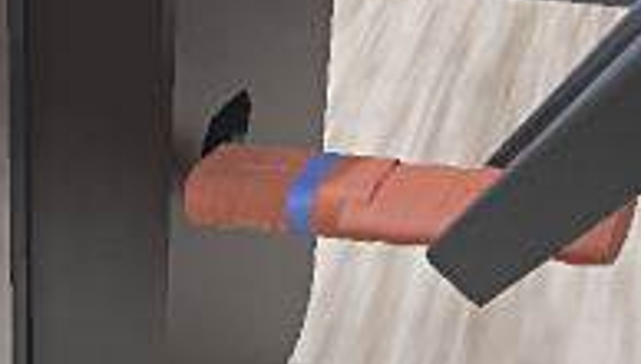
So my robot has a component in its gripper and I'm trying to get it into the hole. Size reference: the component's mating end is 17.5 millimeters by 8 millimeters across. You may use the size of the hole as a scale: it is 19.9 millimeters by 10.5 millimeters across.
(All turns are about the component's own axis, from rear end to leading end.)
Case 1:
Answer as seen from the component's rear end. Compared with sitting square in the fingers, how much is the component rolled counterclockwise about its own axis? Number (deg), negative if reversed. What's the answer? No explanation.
0
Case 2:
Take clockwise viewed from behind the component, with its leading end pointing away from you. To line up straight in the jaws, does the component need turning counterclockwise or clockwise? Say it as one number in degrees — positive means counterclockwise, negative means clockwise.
0
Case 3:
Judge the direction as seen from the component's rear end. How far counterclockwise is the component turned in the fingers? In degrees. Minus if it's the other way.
0
